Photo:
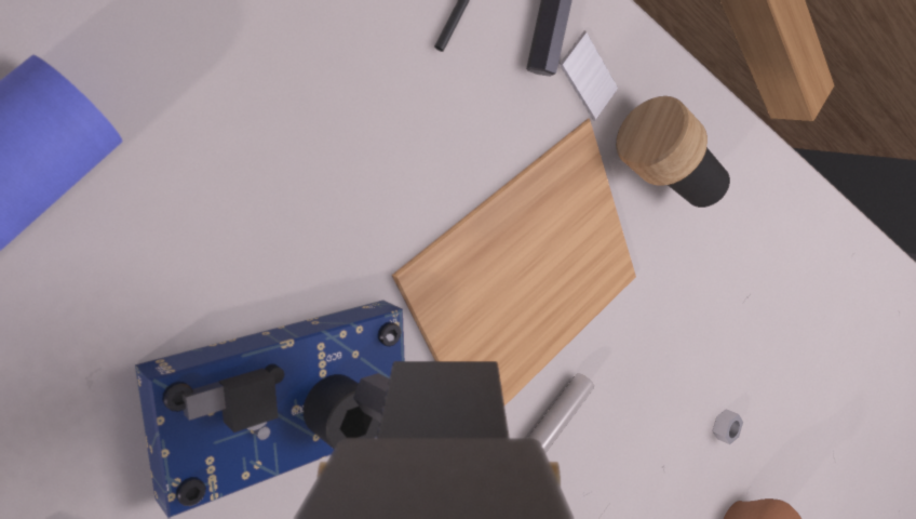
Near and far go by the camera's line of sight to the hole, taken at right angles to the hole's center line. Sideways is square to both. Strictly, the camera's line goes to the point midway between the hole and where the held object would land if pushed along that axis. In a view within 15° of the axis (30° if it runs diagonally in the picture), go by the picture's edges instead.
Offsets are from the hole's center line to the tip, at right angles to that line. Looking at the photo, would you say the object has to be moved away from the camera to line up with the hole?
Yes
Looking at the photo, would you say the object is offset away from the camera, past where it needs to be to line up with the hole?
No
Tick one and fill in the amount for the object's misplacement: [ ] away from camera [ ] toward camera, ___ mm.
Toward camera, 9 mm
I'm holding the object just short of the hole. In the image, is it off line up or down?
up
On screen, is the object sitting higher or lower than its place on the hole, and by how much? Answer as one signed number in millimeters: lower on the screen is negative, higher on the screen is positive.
+8 mm
